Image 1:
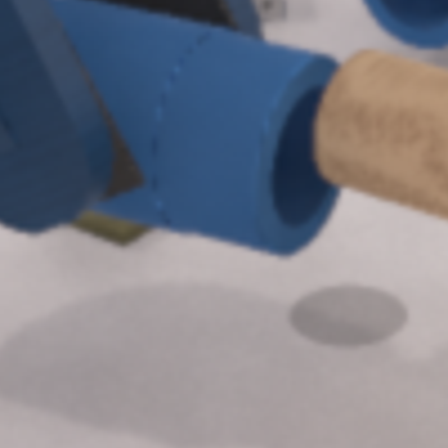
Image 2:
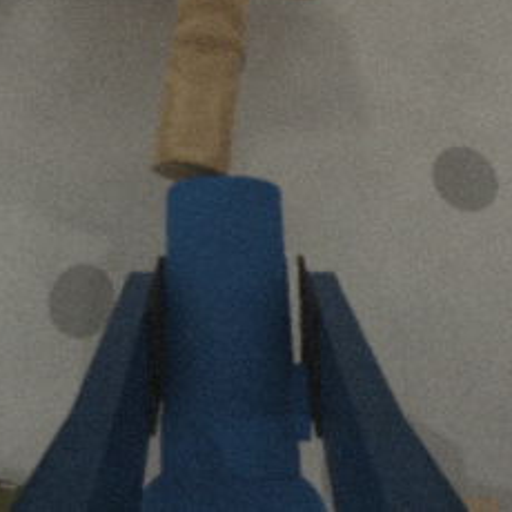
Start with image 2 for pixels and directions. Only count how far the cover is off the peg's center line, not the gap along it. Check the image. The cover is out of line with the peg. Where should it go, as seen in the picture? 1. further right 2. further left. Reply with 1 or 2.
2
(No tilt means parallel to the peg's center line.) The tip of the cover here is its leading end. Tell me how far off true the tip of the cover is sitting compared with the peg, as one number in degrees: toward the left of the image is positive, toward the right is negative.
8°
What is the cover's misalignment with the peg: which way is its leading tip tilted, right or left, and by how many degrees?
Left, 8 degrees
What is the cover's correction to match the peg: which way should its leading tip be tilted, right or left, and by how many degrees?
Right, 8 degrees
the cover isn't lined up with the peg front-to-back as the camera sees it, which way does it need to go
forward, toward the camera
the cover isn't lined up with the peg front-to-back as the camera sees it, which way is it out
back, away from the camera
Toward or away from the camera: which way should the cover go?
Toward the camera
